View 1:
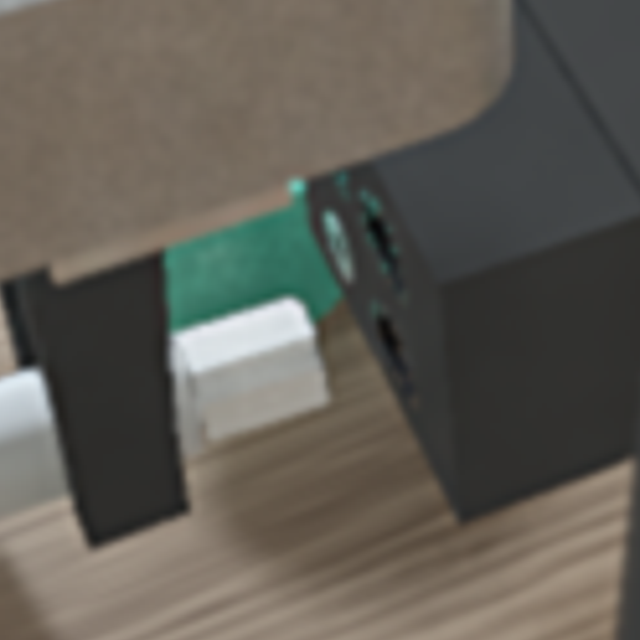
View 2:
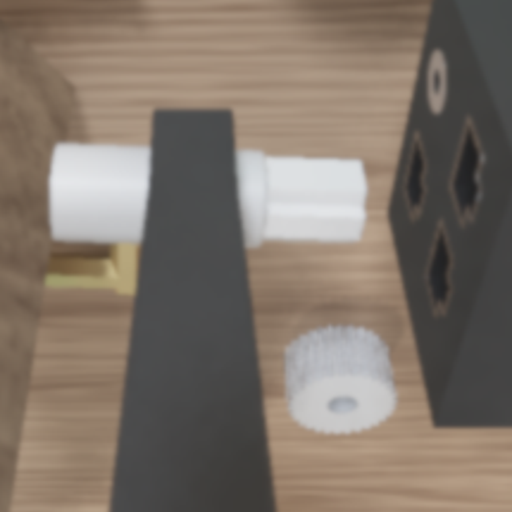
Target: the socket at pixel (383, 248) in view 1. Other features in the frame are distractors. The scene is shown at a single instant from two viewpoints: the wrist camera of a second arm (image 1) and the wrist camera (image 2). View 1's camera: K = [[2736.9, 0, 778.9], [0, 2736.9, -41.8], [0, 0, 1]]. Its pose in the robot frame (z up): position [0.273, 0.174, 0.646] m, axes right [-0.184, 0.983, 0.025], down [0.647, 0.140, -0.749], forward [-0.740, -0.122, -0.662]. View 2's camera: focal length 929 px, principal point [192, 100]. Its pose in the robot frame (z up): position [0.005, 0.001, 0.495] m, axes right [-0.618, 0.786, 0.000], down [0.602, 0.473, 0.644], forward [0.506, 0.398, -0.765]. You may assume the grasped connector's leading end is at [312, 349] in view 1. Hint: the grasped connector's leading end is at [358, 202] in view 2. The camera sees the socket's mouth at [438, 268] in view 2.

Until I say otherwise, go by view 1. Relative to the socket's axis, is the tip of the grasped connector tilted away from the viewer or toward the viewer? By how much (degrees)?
Toward, 1°

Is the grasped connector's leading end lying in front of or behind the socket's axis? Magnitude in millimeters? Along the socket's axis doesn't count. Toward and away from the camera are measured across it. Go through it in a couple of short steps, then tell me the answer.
View 1: tip at [312, 349], socket at [383, 248]
View 2: tip at [358, 202], socket at [438, 268]
Let g be the gap along the axis, d the offset away from view 1's camera, and s the offset downward in view 1
s ≈ 8.5 mm
In view 1 it looks 11.6 mm out along the axis: 0.98 g + 0.19 d = 11.6
In view 2 it looks -10.1 mm across the axis (down is positive): -1.0 d - 0.02 s = -10.1
Solving: g = 9.9 mm, d = 9.9 mm
Answer: Behind, 9.9 mm

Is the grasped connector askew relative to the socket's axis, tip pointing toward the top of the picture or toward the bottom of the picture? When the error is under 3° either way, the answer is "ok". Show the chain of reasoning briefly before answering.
Tip at [312, 349]
30 mm back along its center line: [62, 429]
If it were straight, that would be at [64, 436]
The difference has a component of 6.9 px toward the top of the picture
At about 8.7 px/mm, that's 6.9 / 8.7 = 0.8 mm
Its tail end leans asin(0.8 / 30) = 2° that way, so its tip points toward the bottom of the picture
Answer: ok

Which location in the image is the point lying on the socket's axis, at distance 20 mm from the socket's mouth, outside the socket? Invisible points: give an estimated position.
[219, 304]

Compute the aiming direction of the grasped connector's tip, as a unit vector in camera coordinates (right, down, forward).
[0.91, -0.26, 0.33]

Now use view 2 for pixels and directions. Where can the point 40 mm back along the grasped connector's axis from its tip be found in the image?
[101, 193]

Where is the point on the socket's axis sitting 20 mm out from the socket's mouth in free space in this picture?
[301, 267]

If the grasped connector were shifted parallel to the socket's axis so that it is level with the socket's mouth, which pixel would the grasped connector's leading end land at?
[421, 203]

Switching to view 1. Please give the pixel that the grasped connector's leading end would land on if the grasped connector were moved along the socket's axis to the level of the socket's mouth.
[391, 322]

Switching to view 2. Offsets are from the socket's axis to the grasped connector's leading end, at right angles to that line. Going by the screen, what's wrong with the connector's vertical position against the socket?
It's high

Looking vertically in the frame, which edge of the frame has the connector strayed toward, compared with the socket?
The top edge

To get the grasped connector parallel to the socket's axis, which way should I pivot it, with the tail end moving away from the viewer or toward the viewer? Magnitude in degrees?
Away, 1°

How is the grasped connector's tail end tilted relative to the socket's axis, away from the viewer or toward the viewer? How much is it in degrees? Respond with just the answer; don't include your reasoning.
Toward, 1°
